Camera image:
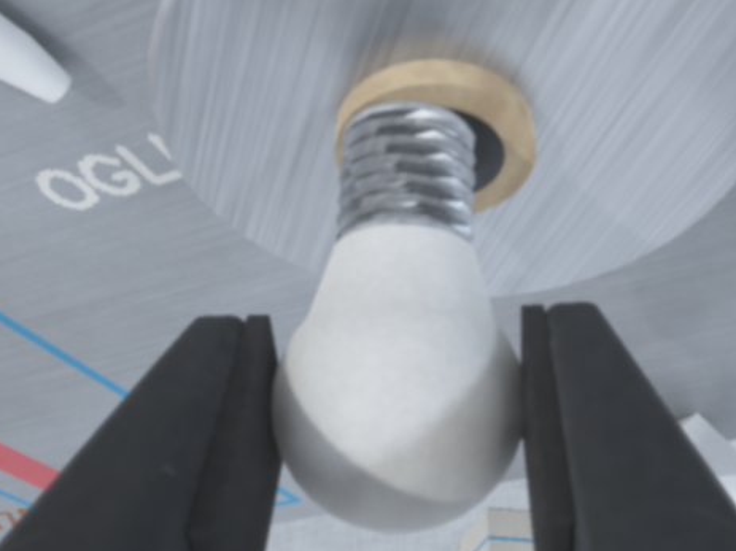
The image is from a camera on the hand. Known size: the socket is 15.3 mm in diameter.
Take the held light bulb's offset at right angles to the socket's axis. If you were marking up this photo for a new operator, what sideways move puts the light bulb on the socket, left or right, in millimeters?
Right, 3 mm

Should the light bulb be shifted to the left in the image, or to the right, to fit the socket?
It should be shifted to the right.

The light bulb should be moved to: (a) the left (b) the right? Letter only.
b

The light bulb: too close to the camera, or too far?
Too close

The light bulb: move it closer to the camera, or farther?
Farther

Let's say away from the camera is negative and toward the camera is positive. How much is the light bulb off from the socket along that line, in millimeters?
+5 mm

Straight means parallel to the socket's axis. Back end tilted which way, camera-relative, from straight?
Away from the camera.

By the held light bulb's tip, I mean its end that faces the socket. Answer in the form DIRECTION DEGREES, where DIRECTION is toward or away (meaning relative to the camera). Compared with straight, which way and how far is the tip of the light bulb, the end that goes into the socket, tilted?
toward 10.7

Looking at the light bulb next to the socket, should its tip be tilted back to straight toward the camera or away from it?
Its tip should be tilted back away from the camera.
